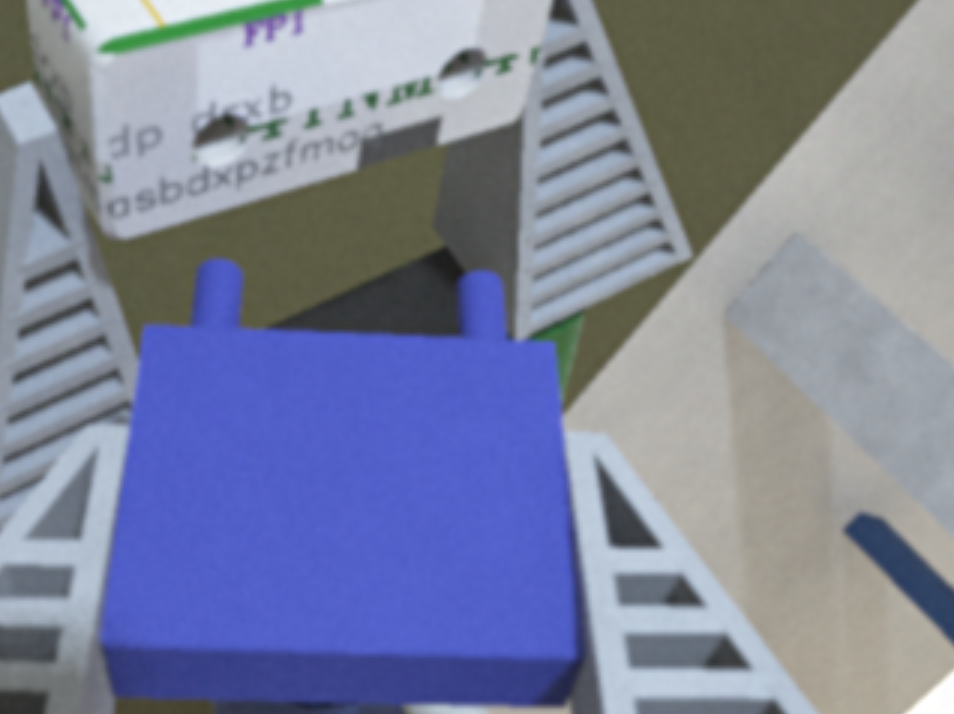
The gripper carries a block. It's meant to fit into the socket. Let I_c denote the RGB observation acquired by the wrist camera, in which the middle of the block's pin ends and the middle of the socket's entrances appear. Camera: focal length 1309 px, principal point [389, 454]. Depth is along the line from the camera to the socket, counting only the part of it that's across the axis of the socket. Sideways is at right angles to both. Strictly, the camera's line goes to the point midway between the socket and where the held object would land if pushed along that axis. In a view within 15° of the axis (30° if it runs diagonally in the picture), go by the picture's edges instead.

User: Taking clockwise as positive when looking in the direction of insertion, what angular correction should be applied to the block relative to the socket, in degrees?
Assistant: 3°

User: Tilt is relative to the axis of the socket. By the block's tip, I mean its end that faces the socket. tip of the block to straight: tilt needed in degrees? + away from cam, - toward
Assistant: -18°

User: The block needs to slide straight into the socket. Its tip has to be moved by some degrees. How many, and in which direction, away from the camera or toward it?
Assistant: 18 degrees, toward the camera.

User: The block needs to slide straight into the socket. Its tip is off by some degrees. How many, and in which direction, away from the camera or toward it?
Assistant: 18 degrees, away from the camera.

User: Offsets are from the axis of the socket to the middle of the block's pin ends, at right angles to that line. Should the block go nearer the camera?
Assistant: Yes

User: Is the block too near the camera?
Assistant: No

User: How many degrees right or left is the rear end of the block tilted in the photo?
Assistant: 25° left.

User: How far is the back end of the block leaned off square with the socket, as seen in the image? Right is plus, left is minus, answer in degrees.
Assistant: -25°

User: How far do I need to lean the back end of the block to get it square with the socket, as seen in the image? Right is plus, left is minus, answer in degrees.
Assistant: 25°

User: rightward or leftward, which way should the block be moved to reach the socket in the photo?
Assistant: rightward

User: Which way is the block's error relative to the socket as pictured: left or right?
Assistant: Left

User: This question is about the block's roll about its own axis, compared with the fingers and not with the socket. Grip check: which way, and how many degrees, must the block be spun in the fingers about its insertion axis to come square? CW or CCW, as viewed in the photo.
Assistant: CCW 2°

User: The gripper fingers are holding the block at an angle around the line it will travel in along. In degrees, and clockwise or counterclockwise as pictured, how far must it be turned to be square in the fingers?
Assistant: 2 degrees, counterclockwise
